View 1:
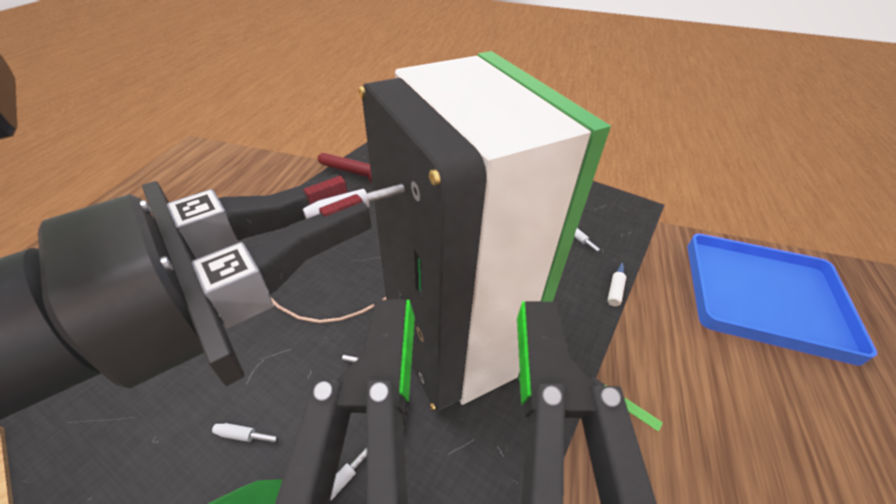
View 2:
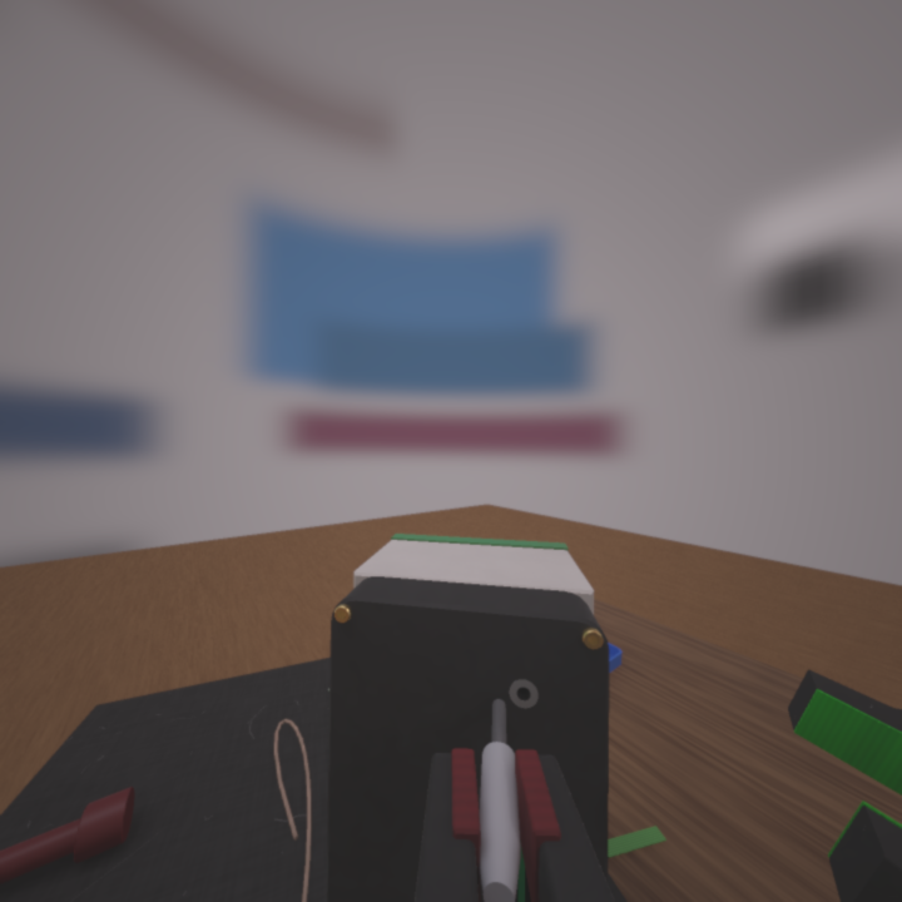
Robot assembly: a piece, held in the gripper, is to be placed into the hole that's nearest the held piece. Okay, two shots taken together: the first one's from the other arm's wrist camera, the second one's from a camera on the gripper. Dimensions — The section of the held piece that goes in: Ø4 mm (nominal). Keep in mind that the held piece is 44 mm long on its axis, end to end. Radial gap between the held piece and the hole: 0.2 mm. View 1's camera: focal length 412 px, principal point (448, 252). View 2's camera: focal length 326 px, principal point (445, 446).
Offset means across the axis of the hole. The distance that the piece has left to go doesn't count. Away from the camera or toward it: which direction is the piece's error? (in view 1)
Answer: Away from the camera.
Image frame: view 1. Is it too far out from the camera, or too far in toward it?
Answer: Too far out from the camera, 7.5 mm.
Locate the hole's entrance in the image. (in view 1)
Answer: (415, 191)
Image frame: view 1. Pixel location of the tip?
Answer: (404, 188)
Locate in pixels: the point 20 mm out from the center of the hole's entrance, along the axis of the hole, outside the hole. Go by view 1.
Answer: (372, 203)
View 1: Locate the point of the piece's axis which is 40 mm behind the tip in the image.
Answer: (315, 212)
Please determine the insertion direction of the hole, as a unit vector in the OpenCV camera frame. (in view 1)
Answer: [0.88, -0.31, 0.35]
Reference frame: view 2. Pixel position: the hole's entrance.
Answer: (523, 693)
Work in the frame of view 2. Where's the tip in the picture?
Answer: (499, 704)
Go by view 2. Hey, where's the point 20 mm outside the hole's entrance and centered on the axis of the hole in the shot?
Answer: (529, 752)
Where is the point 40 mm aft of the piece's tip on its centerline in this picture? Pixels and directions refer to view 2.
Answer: (498, 868)
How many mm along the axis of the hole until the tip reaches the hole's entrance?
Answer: 2.3 mm
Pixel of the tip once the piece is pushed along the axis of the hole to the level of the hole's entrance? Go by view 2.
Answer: (499, 698)
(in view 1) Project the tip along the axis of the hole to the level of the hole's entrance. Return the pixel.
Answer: (408, 186)
